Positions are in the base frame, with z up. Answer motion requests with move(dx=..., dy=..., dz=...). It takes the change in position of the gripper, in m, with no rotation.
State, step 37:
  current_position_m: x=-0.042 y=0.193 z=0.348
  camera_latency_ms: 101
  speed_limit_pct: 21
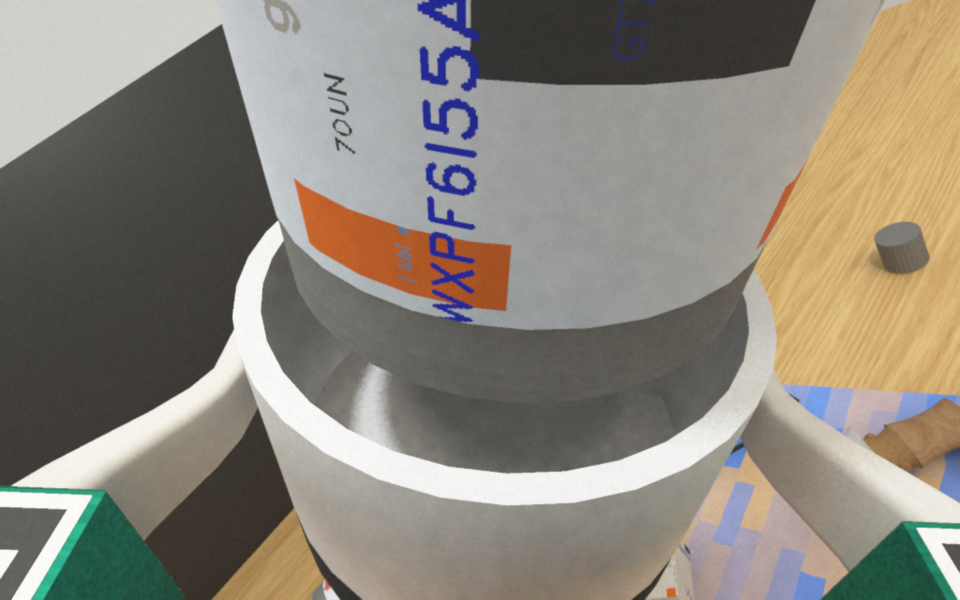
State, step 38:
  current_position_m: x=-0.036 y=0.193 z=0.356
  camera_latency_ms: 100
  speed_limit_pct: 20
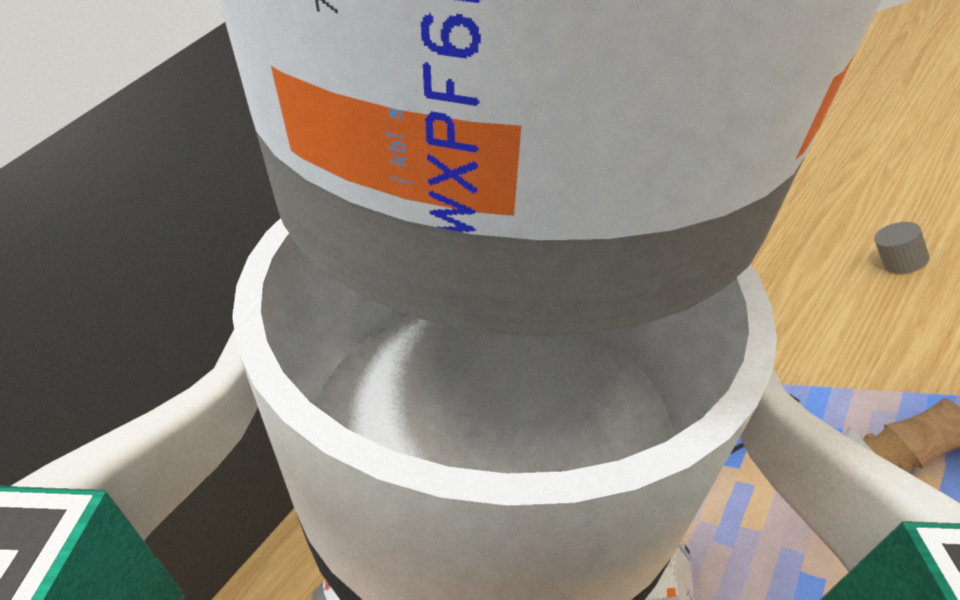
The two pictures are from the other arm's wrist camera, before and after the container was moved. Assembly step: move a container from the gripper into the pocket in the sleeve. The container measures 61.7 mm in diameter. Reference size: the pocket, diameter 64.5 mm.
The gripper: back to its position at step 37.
move(dx=-0.006, dy=0.000, dz=-0.008)
